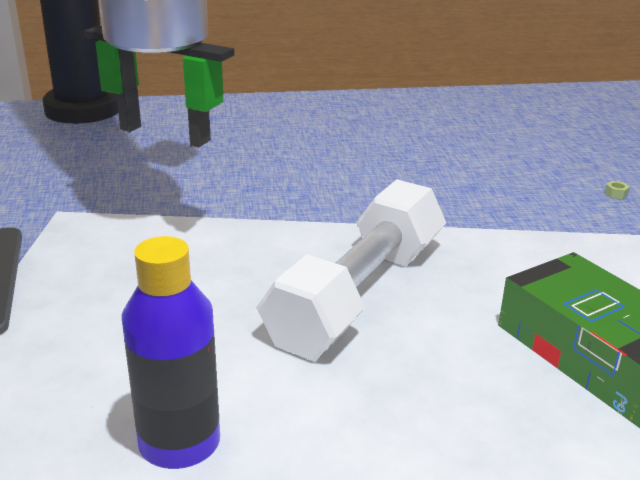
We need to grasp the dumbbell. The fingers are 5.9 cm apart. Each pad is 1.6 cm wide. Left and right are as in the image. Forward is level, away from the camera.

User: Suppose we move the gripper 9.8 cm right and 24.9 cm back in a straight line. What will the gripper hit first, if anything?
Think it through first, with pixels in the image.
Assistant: Path of the gripper's tip: [165, 136] to [269, 320]
Height above the table: 9.9 cm to 9.9 cm
After 24.4 cm, a finger hits the bottle at [191, 284].
Answer: The bottle
